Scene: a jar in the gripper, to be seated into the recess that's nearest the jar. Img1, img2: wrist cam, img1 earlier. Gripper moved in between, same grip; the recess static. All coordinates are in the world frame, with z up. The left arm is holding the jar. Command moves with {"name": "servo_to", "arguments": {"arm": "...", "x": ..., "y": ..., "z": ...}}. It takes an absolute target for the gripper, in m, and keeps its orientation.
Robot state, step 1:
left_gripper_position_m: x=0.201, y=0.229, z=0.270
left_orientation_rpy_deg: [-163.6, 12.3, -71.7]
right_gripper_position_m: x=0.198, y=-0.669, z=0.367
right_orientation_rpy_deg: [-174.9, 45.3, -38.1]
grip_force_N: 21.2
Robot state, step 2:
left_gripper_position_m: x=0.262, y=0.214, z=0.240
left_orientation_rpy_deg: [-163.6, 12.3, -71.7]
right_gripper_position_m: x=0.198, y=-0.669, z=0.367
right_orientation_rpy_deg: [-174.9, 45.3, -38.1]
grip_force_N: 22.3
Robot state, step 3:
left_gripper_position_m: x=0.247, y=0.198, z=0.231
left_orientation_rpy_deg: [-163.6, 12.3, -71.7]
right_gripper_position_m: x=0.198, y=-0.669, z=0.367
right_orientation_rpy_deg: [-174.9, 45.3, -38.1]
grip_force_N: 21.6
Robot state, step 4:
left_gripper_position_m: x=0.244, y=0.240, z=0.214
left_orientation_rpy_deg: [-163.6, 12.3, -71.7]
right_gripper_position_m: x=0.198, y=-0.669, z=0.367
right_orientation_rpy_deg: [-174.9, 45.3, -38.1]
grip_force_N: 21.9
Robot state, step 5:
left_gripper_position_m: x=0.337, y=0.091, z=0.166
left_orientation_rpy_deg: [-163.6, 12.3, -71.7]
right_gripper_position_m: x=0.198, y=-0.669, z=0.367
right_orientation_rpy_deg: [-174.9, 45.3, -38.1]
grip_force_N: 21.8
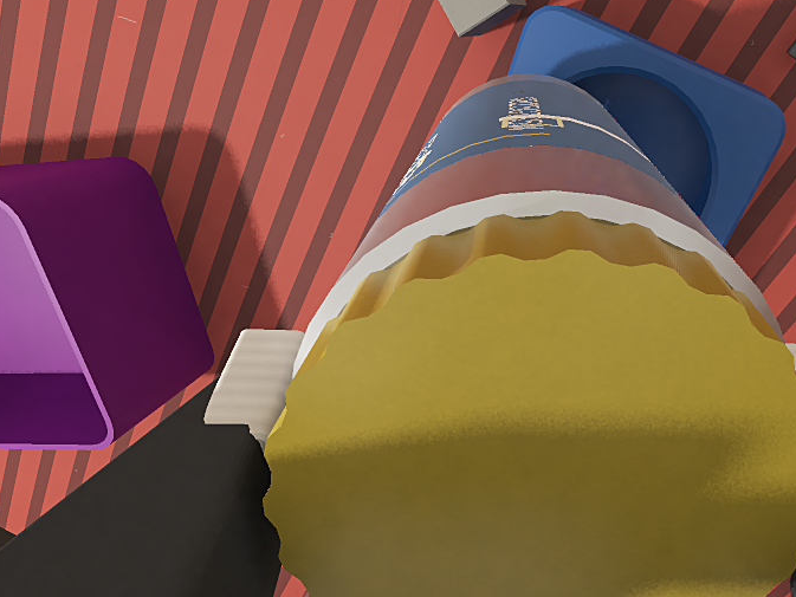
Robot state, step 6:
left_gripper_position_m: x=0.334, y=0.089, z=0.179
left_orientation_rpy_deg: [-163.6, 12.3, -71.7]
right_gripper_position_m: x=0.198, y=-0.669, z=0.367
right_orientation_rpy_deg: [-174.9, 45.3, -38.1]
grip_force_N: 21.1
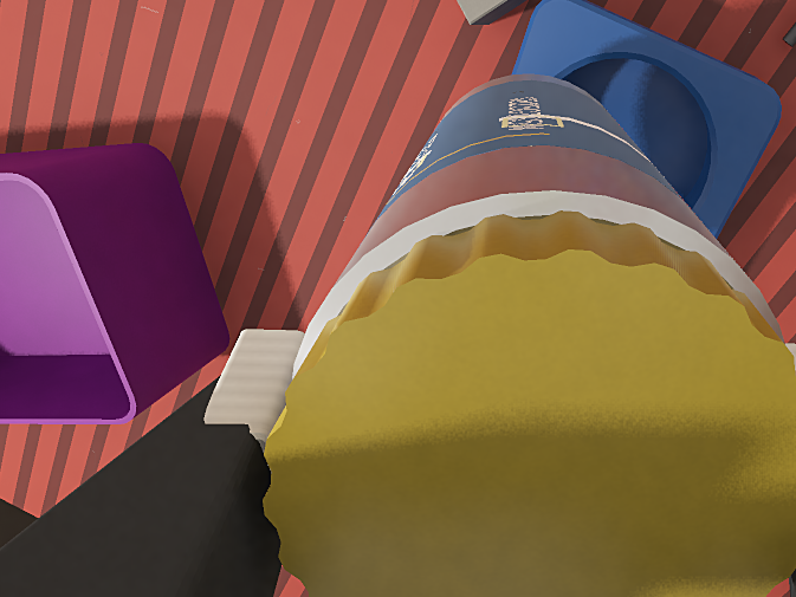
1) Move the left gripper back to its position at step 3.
{"name": "servo_to", "arguments": {"arm": "left", "x": 0.247, "y": 0.198, "z": 0.231}}
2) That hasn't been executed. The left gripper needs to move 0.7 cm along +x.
{"name": "servo_to", "arguments": {"arm": "left", "x": 0.341, "y": 0.089, "z": 0.179}}
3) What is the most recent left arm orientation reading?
[-163.6, 12.3, -71.7]
